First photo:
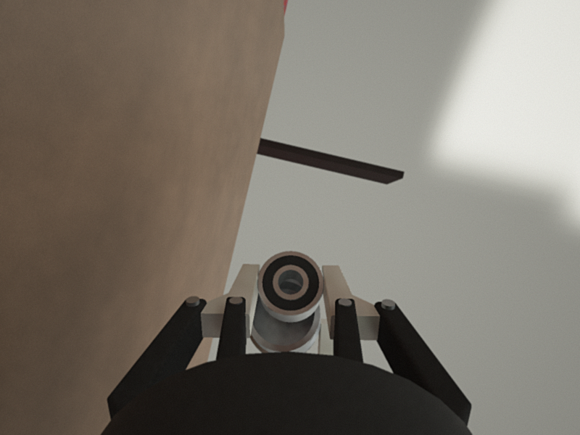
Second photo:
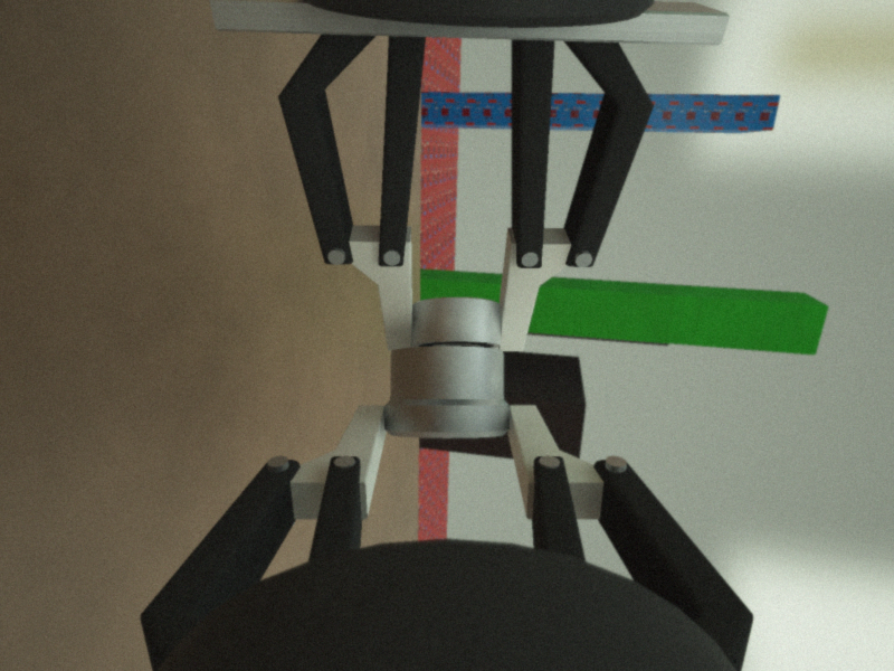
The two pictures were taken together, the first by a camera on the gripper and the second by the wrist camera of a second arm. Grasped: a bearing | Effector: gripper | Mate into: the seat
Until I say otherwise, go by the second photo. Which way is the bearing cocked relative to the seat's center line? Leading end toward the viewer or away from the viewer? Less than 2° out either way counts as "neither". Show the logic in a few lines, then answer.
Leading end at (456, 346)
10 mm back along its center line: (456, 314)
If it were straight, that would be at (456, 314)
The difference has a component of 0.0 px away from the viewer
At about 0.52 px/mm, that's 0.0 / 0.52 = 0.0 mm
Its rear end leans asin(0.0 / 10) = 0° that way
So: neither
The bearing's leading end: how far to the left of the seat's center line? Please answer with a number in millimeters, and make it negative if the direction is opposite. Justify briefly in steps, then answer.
Leading end at (456, 346), seat at (447, 352)
Gap along the axis ≈ 2.7 mm
Pushed straight in, it lands at (456, 354)
Its miss has a component of 9.1 px to the right
Scale that way ≈ 3.28 px/mm
Offset = 9.1 / 3.28 = 2.8 mm
So: -2.8
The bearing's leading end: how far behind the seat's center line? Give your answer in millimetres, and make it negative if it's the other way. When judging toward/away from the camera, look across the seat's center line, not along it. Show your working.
Leading end at (456, 346), seat at (447, 352)
Gap along the axis ≈ 2.7 mm
Pushed straight in, it lands at (456, 354)
Its miss has a component of 2.7 px away from the viewer
Scale that way ≈ 0.3 px/mm
Offset = 2.7 / 0.3 = 9.0 mm
So: 9.0
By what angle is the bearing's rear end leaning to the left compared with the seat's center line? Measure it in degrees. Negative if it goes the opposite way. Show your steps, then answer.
Leading end at (456, 346)
10 mm back along its center line: (456, 314)
If it were straight, that would be at (456, 314)
The difference has a component of 0.0 px to the left
At about 3.16 px/mm, that's 0.0 / 3.16 = 0.0 mm
Its rear end leans asin(0.0 / 10) = 0° that way
So: 0
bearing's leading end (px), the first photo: (290, 290)
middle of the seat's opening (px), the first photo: (282, 311)
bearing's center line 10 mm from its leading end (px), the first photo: (290, 284)
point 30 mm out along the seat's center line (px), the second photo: (447, 253)
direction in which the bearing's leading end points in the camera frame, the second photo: [0.00, 0.99, -0.12]
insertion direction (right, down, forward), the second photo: [0.00, 0.99, -0.12]
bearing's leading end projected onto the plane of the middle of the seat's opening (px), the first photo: (290, 291)
